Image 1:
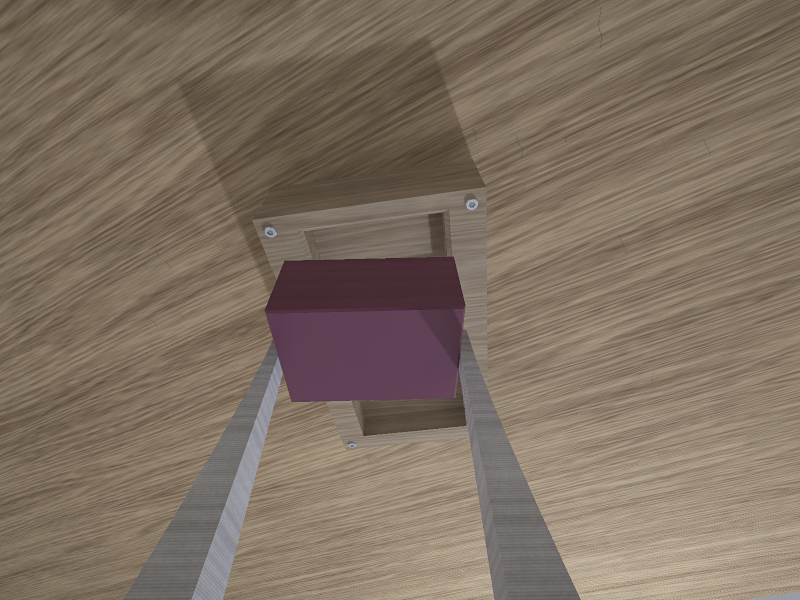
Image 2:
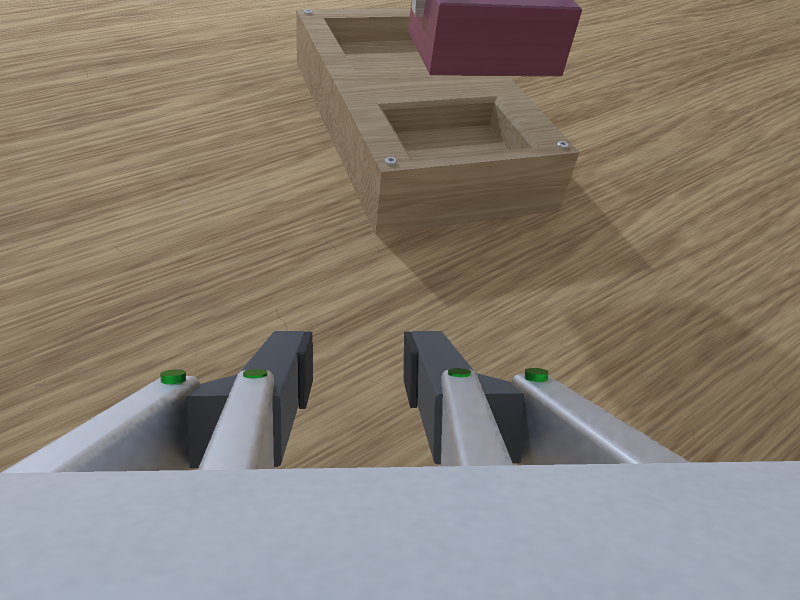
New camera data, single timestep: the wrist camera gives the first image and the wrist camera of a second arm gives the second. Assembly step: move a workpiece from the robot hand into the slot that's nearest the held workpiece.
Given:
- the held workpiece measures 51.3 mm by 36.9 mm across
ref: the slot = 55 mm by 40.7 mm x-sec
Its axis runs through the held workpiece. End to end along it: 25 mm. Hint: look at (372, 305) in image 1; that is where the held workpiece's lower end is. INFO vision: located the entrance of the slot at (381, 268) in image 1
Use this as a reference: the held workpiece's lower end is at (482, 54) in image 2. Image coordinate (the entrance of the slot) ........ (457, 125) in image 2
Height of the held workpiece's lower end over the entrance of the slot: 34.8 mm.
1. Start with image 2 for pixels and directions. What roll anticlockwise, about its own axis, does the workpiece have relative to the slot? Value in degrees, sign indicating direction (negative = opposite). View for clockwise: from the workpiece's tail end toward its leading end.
-7.0
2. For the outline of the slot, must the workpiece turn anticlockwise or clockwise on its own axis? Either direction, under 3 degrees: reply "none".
Anticlockwise
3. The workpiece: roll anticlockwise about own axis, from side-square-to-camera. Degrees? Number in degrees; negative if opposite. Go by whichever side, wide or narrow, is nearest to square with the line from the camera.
21.6
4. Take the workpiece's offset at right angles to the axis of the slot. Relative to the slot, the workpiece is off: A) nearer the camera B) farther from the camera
A
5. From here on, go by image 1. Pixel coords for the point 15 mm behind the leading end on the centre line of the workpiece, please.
(371, 336)
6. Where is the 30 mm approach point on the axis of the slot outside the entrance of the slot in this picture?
(379, 314)
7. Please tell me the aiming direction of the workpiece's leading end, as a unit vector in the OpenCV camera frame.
[-0.02, -0.61, 0.79]
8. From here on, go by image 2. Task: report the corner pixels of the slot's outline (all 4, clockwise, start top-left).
(382, 105), (495, 98), (534, 144), (413, 156)
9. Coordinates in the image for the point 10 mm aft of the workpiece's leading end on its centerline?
(487, 28)
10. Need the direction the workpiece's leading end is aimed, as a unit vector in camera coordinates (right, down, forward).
[-0.10, 0.70, 0.71]
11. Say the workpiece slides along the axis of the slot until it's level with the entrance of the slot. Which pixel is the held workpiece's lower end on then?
(466, 135)
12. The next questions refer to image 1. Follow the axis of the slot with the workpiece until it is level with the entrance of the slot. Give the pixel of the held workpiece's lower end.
(376, 251)
